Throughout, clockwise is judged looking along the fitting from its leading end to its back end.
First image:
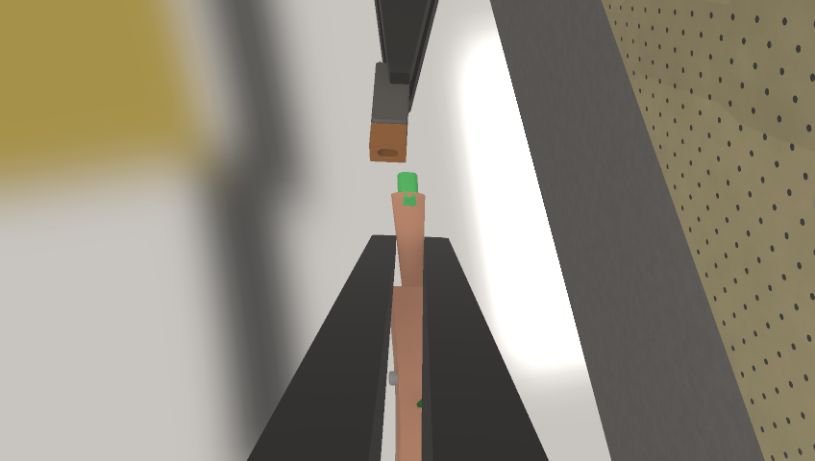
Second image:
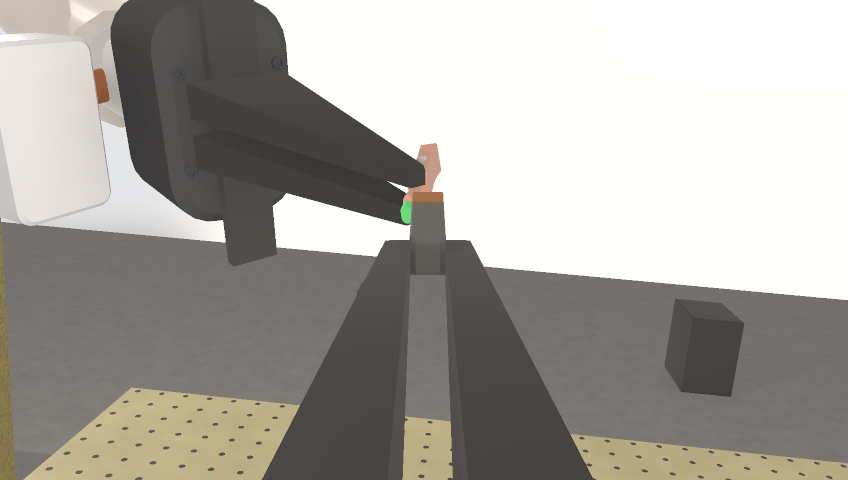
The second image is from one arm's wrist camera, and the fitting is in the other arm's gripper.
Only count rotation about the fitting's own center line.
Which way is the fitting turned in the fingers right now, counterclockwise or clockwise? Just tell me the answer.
counterclockwise
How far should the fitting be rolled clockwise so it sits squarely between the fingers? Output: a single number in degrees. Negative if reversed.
10
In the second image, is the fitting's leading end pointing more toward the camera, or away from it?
toward
